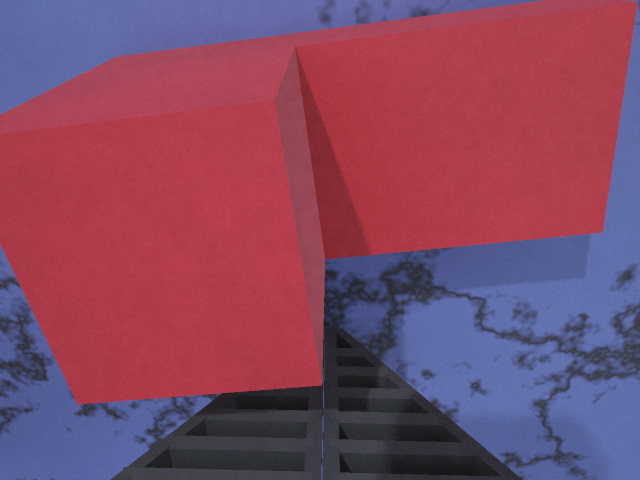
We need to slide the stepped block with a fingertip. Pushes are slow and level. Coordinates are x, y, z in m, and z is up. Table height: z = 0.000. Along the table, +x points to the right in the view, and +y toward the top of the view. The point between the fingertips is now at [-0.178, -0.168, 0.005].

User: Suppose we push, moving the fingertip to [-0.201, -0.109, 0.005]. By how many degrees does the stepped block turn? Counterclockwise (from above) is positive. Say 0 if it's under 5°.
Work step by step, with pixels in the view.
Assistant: The push goes from [324, 348] to [216, 124].
In the view, it goes mostly up.
The center of mass is at [290, 173]. Projected to the push's height, it's at [295, 145].
The push's line passes left of the center of mass.
Pushing up, left of the center of mass, turns it clockwise.
Answer: -35
